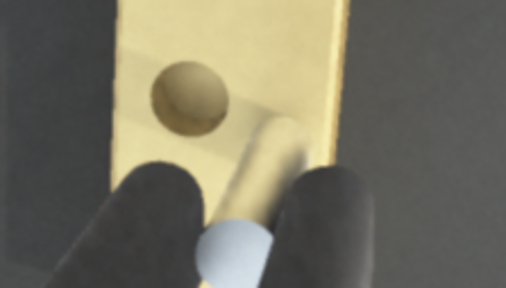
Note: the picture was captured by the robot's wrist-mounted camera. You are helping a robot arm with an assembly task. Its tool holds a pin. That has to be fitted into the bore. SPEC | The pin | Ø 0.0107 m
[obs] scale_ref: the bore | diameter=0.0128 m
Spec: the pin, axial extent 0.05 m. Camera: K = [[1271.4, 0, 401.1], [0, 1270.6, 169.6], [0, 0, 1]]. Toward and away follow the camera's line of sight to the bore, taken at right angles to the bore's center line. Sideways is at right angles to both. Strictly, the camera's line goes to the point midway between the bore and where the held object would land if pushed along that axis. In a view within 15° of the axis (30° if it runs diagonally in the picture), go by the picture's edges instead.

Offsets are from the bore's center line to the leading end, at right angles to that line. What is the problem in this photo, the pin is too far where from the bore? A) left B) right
B
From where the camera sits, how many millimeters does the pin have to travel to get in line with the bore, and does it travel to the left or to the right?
16.6 mm, to the left
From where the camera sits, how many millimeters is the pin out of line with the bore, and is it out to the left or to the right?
16.6 mm, to the right
